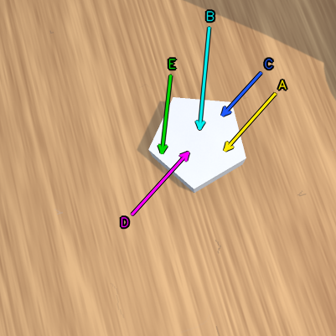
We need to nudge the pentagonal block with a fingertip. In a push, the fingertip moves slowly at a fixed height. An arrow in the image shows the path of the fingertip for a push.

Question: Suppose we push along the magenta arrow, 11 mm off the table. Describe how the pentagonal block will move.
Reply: It slides along with almost no turn.
